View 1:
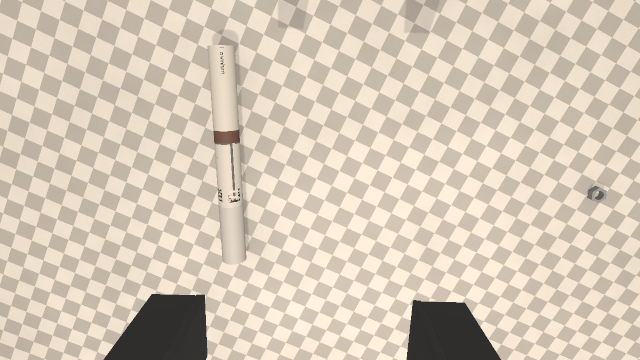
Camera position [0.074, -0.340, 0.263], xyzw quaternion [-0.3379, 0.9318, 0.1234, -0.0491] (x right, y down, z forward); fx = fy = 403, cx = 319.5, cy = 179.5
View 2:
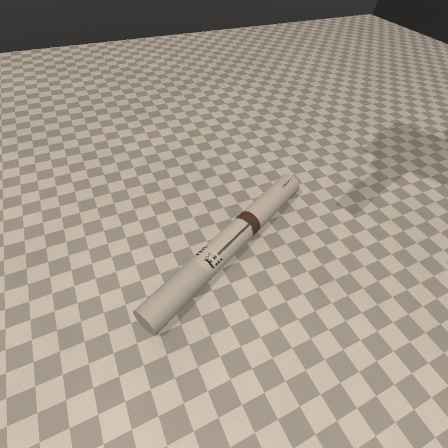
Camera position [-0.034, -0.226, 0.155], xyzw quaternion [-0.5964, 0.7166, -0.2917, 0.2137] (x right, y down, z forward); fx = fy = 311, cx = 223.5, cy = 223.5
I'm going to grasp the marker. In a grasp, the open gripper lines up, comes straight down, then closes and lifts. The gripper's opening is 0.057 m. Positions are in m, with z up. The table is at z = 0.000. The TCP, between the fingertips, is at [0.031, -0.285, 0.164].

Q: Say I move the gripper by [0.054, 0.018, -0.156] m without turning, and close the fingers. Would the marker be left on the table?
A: No.

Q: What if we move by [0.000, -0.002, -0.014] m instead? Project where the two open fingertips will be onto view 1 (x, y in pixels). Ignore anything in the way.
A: [222, 293] and [403, 298]
